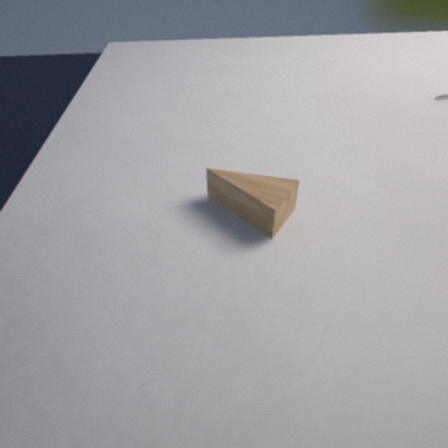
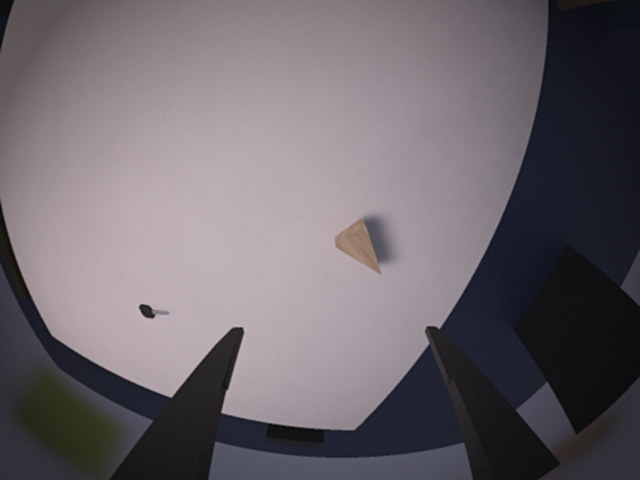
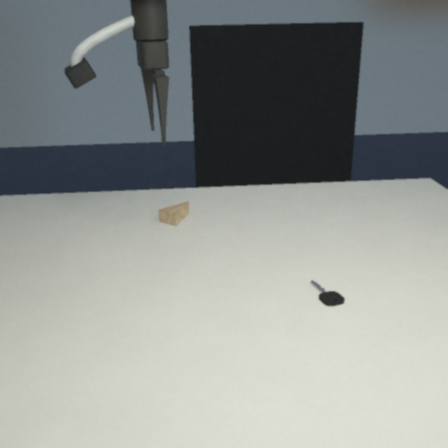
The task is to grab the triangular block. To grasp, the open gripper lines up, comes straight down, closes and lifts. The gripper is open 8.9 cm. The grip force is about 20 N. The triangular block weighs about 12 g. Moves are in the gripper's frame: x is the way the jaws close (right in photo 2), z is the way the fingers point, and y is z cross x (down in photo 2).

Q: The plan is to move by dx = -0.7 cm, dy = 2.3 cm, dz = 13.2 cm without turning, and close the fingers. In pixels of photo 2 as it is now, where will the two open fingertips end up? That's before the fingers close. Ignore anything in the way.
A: (274, 244) and (366, 245)

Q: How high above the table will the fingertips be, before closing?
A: 1.0 cm

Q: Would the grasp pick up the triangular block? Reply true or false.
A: false
